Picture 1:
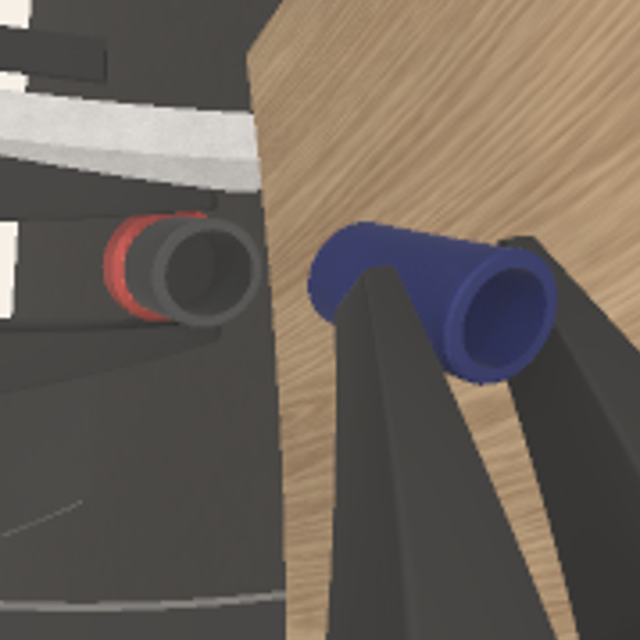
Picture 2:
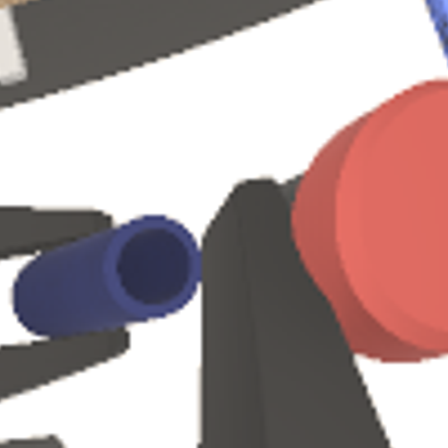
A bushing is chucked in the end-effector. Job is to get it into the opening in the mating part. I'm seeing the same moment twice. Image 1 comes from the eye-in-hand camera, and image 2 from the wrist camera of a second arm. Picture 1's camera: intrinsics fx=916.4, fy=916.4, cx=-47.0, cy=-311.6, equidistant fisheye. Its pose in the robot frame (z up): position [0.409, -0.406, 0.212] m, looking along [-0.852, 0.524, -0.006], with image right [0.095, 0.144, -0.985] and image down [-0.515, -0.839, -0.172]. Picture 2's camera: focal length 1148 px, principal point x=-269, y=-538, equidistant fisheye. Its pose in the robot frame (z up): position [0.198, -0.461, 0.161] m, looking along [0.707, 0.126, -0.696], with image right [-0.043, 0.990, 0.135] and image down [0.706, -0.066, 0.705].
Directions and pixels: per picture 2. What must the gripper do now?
Tilt the bushing's tail end 7 degrees away from the camera, pivoting on its tip. Move the bushing 5.7 mm down in the image and 1.7 mm toward the camera. Then guide it straight in.
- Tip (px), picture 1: x=358, y=274
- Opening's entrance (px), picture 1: x=209, y=273
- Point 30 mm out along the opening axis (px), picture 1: x=301, y=289
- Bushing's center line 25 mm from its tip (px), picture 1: x=499, y=317
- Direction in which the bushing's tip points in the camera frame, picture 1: [-0.07, 0.41, 0.91]
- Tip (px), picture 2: x=154, y=266
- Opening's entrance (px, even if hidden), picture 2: x=294, y=275
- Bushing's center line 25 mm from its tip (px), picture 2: x=57, y=294
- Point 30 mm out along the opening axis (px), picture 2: x=159, y=318
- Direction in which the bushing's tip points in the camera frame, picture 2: [0.16, -0.71, -0.68]
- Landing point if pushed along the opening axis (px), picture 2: x=290, y=207
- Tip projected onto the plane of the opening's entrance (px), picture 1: x=250, y=263
